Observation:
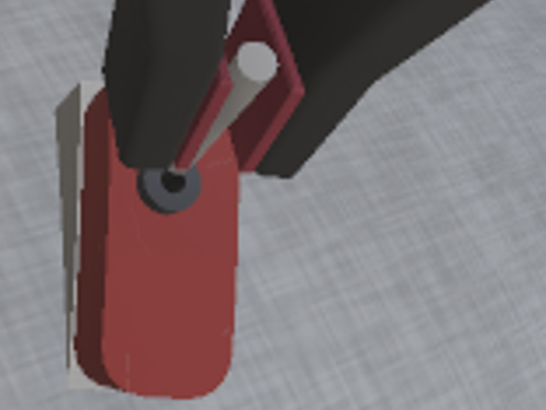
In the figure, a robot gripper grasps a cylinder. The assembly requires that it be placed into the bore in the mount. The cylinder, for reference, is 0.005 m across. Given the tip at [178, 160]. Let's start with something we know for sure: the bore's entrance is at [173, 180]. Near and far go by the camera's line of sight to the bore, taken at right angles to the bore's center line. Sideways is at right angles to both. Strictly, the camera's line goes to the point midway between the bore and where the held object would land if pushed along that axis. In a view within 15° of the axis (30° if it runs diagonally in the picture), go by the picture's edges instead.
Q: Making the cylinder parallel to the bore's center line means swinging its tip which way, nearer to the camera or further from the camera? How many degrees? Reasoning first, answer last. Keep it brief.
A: If it were straight, the cylinder would be seen about 23° from end-on
It's seen about 15° from end-on
Its rear end leans 23 - 15 = 8° nearer to the camera, so its tip points further from the camera
=> nearer, 8°
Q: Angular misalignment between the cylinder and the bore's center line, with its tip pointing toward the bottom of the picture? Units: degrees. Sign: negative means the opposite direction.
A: +5
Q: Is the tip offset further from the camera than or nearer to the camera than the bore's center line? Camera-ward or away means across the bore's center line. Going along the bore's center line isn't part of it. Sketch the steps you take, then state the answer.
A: Tip at [178, 160], bore at [173, 180]
Gap along the axis ≈ 19.7 mm
Pushed straight in, it lands at [146, 179]
Its miss has a component of 22.9 px nearer to the camera
Scale that way ≈ 4.36 px/mm
Offset = 22.9 / 4.36 = 5.3 mm
=> nearer
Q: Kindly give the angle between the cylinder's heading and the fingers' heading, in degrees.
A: 25°
